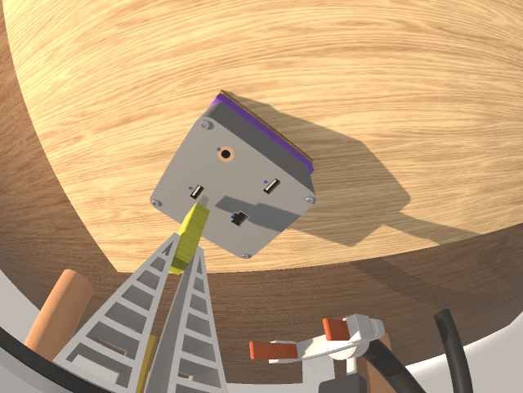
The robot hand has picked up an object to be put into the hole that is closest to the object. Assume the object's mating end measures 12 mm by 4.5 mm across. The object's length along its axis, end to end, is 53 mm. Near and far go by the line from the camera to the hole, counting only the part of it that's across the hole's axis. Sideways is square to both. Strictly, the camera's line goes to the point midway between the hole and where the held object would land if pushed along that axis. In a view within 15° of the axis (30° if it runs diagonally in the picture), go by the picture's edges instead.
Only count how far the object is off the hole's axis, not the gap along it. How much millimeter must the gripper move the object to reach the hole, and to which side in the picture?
6 mm to the left

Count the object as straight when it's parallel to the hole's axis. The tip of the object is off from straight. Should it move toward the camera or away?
away

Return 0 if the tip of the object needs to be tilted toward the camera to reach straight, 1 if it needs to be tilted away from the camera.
1

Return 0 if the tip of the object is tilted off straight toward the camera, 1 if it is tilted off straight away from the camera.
0
